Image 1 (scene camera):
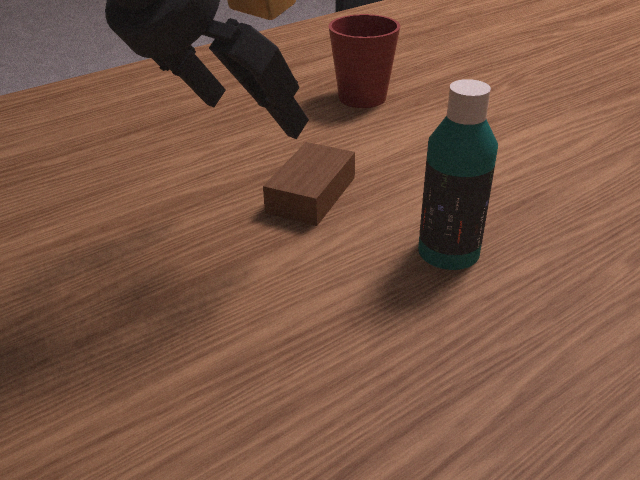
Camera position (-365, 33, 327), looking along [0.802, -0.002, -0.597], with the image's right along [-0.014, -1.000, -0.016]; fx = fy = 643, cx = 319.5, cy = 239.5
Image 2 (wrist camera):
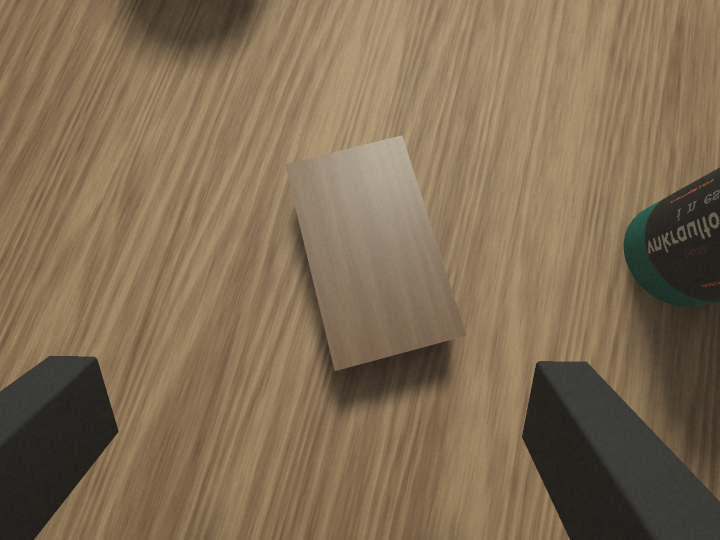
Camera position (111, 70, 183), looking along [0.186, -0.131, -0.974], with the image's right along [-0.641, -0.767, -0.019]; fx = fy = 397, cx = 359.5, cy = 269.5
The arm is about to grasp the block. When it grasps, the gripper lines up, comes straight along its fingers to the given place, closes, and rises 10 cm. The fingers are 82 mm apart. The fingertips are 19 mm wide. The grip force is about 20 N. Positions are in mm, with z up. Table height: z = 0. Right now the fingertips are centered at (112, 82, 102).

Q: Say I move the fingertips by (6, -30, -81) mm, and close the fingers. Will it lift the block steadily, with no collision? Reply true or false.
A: true
